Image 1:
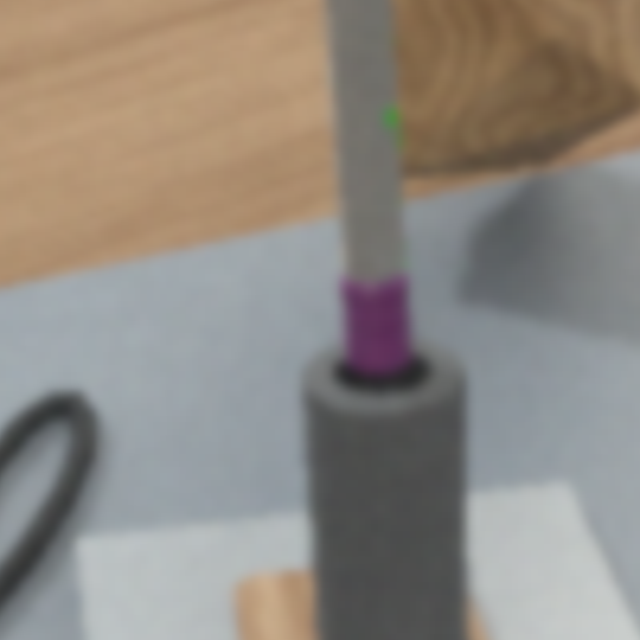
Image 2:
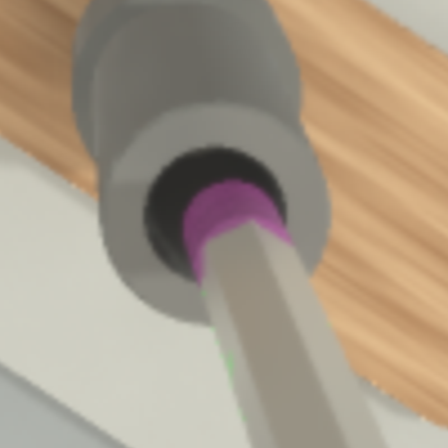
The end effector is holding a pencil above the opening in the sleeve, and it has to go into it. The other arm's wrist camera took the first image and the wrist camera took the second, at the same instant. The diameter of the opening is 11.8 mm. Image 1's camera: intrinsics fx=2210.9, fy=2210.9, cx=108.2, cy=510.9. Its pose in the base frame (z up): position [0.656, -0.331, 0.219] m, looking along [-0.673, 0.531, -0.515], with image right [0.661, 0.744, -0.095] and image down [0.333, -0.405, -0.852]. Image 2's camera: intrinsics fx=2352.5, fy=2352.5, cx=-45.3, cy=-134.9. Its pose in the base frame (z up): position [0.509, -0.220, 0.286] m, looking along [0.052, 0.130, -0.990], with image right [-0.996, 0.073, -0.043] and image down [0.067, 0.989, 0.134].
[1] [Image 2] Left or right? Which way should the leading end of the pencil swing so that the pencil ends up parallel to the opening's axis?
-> right

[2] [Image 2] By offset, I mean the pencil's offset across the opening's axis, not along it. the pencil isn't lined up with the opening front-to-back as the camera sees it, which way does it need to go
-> forward, toward the camera

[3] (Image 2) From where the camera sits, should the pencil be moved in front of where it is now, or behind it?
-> in front

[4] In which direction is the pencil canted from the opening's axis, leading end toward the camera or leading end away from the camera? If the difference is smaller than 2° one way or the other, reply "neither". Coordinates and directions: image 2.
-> neither

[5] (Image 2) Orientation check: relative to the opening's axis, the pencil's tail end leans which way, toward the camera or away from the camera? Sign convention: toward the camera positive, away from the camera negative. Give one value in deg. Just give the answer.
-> -1

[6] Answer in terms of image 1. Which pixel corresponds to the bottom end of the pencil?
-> [379, 363]

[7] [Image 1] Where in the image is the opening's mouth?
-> [382, 370]

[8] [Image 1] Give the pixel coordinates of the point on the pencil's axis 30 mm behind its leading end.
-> [363, 116]

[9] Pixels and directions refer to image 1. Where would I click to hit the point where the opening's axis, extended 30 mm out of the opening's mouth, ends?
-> [373, 126]

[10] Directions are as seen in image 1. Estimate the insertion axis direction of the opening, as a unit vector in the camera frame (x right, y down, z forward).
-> [0.10, 0.85, 0.51]

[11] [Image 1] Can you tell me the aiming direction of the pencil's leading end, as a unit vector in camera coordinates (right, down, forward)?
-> [0.12, 0.87, 0.48]

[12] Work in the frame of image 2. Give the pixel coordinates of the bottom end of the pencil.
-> [230, 225]

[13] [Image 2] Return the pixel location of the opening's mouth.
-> [215, 216]

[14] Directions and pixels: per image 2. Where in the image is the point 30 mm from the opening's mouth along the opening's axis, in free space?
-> [244, 337]

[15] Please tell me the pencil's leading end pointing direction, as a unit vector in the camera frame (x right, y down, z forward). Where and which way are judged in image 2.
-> [0.00, -0.14, 0.99]

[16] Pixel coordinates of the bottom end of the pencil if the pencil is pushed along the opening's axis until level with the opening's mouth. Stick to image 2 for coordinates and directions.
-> [230, 224]

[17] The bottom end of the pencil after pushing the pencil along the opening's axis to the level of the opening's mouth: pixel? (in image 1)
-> [379, 365]

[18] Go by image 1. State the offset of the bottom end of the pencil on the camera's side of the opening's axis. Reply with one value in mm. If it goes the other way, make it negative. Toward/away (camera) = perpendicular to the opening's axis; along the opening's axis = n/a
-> -1
